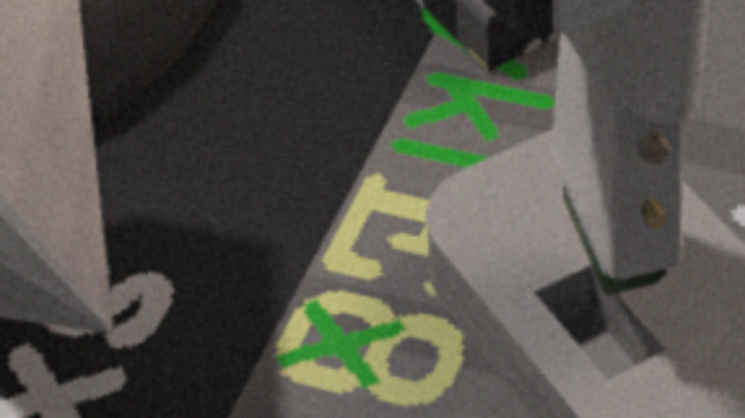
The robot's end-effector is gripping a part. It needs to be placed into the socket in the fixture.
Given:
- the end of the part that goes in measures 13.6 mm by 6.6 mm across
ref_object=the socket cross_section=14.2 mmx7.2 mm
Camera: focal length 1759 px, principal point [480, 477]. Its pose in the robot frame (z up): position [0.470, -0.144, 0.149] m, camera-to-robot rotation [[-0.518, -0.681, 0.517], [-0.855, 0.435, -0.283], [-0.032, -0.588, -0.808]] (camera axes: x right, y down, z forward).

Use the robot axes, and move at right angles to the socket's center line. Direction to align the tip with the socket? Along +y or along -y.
+y
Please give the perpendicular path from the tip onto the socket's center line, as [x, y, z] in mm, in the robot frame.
[-3.5, 3.9, 0.0]
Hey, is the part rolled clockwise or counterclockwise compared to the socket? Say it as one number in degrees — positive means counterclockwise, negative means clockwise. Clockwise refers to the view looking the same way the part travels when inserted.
-15.2
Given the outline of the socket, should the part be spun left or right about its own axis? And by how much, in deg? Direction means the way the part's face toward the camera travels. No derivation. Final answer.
right, 15.2 degrees
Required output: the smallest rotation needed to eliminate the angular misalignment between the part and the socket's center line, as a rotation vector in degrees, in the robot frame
[0, 0, 0]
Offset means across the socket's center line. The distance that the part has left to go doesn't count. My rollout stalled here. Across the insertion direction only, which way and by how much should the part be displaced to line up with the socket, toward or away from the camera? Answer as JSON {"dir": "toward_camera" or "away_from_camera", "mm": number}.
{"dir": "toward_camera", "mm": 5.1}
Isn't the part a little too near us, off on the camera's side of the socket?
No
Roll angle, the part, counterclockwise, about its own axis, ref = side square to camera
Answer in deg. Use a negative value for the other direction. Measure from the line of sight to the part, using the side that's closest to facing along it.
20.3
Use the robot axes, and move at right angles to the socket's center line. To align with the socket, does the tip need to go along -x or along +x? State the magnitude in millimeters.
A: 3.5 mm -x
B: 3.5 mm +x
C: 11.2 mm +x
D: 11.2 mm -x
A
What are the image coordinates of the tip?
[613, 252]
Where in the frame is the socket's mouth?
[599, 320]
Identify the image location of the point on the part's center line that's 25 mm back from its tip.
[620, 65]
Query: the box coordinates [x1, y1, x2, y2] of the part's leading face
[571, 210, 655, 296]
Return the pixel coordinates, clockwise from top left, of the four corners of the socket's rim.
[533, 292], [590, 264], [666, 350], [608, 379]
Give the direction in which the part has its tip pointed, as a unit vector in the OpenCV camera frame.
[0.03, 0.59, 0.81]
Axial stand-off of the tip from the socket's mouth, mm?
5.0 mm
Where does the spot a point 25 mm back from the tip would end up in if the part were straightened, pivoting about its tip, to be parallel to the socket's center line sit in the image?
[620, 65]
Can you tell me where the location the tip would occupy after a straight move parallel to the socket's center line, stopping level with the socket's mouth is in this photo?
[611, 285]
